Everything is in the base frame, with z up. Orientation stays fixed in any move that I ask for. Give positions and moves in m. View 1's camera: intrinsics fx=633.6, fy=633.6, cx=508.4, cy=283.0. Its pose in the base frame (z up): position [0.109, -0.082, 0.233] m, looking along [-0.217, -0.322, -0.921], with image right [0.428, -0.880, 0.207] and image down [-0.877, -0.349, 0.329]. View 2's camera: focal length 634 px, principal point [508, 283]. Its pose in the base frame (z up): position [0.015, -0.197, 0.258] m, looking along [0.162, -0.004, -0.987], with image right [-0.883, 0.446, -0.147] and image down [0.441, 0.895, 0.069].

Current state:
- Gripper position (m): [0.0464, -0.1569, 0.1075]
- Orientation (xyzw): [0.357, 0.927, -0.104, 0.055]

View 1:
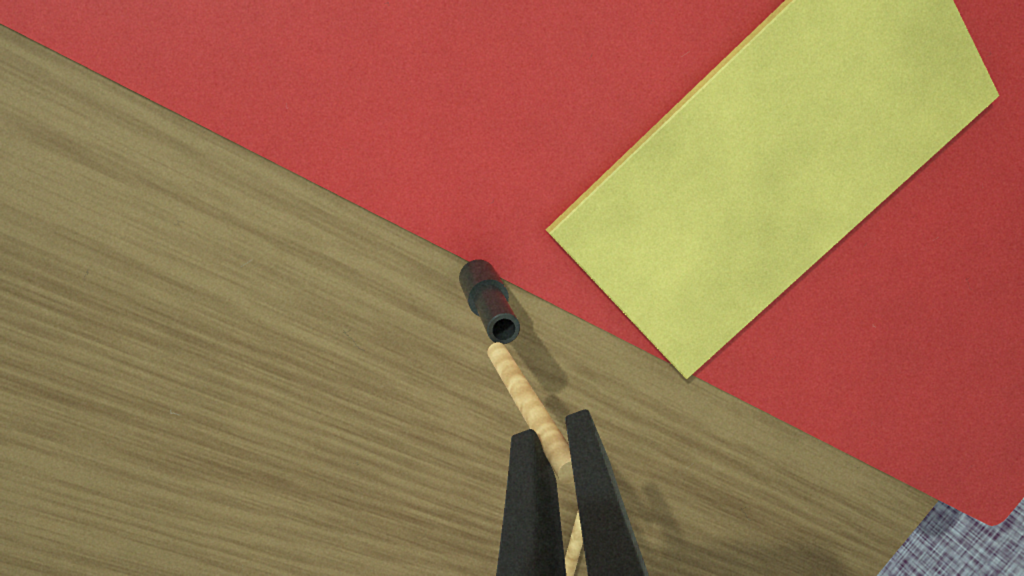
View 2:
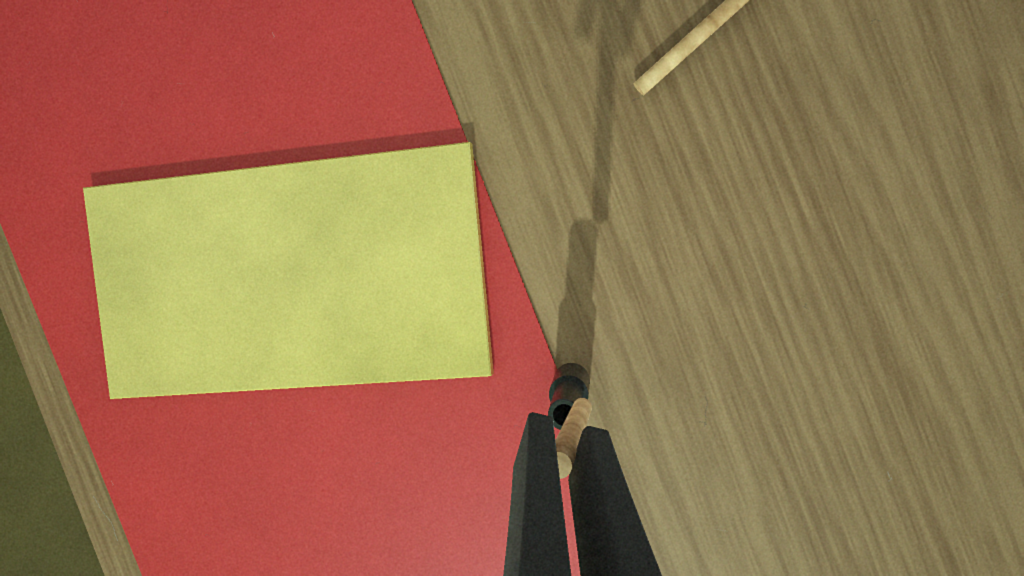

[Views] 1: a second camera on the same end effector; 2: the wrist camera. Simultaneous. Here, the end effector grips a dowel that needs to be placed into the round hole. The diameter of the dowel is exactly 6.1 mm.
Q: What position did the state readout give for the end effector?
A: [0.0464, -0.1569, 0.1075]

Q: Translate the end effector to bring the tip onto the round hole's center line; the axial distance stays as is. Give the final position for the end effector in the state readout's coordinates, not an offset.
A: [0.0534, -0.1566, 0.1075]

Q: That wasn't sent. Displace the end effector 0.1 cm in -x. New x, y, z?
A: [0.0454, -0.1569, 0.1075]
